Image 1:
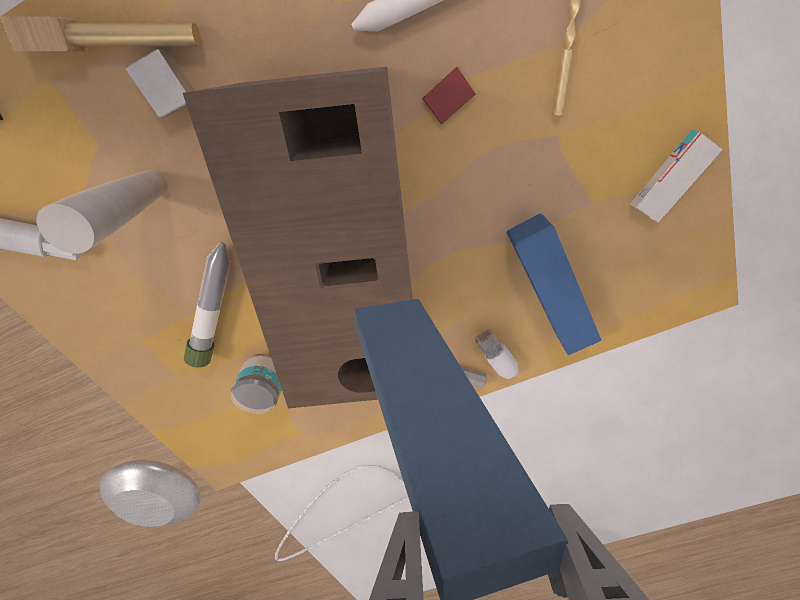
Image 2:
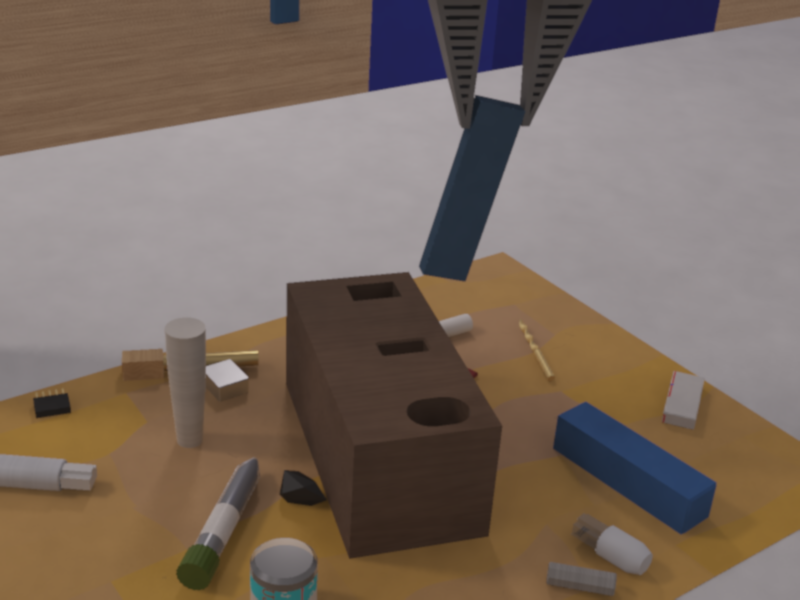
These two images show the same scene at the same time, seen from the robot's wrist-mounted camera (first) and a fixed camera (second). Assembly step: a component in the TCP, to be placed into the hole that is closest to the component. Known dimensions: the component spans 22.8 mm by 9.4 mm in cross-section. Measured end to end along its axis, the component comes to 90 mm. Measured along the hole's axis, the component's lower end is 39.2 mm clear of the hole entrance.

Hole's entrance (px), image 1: [348, 273]
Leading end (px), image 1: [388, 315]
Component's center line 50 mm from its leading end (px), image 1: [432, 413]
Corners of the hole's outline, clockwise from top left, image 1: [317, 264], [374, 258], [378, 281], [323, 287]
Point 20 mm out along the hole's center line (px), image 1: [343, 296]
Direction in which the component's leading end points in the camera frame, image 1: [-0.27, -0.47, 0.84]
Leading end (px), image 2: [442, 273]
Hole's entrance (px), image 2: [403, 346]
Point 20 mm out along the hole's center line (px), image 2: [405, 312]
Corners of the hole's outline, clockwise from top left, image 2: [377, 343], [423, 338], [430, 349], [383, 354]
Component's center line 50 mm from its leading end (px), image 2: [473, 181]
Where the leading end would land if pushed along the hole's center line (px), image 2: [436, 341]
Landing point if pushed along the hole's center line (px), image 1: [389, 266]
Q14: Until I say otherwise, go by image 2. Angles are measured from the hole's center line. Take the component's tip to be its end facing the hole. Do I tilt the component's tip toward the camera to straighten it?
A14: No.
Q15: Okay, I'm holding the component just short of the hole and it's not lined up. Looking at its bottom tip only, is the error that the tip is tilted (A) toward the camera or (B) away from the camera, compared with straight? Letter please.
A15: A
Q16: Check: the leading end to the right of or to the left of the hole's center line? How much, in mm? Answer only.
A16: Right, 16 mm
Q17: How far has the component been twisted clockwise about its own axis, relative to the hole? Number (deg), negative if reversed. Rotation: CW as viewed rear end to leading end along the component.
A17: +4
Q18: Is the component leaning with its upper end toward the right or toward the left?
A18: Its upper end is leaning toward the right.
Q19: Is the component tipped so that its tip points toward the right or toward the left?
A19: Its tip points toward the left.
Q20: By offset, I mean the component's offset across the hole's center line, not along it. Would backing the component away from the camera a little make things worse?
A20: Yes
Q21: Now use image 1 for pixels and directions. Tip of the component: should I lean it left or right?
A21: Right.
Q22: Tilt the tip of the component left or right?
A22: Right
